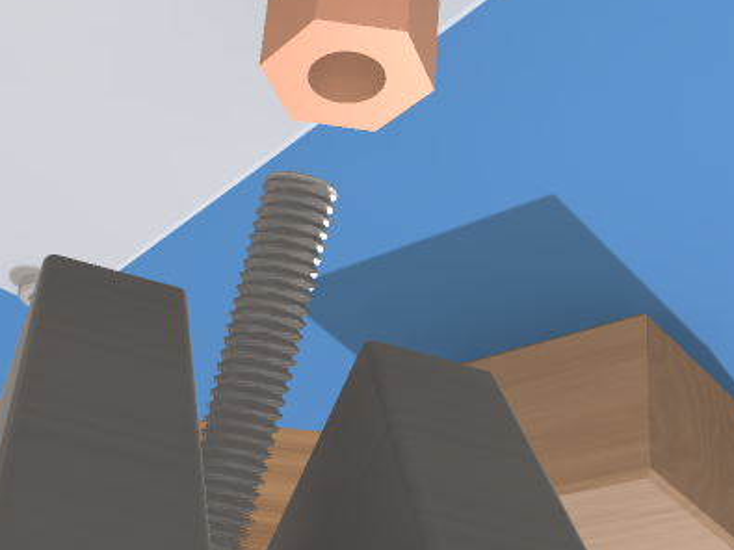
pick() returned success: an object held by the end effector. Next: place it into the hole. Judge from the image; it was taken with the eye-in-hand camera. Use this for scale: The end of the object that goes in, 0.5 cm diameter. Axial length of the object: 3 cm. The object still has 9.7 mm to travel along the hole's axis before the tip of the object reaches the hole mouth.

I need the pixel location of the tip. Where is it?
(302, 184)
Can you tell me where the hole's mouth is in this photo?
(346, 77)
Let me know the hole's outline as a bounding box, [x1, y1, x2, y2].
[307, 51, 385, 103]
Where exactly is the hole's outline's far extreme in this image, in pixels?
(343, 103)
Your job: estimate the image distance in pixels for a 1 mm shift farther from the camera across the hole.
9.9
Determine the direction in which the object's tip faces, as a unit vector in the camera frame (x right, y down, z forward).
[0.26, -0.96, 0.11]
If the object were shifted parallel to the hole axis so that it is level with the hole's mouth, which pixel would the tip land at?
(314, 67)
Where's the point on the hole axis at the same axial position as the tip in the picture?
(335, 194)
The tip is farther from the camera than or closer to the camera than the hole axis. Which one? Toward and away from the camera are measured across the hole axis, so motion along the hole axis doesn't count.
Closer
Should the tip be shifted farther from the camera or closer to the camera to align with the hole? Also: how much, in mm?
Farther, 1 mm
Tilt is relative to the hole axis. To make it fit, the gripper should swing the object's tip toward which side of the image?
Left
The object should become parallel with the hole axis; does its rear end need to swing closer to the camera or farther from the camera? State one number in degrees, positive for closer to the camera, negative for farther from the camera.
19
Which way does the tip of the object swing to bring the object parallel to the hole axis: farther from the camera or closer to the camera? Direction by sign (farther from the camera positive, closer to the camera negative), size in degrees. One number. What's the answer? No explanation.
19
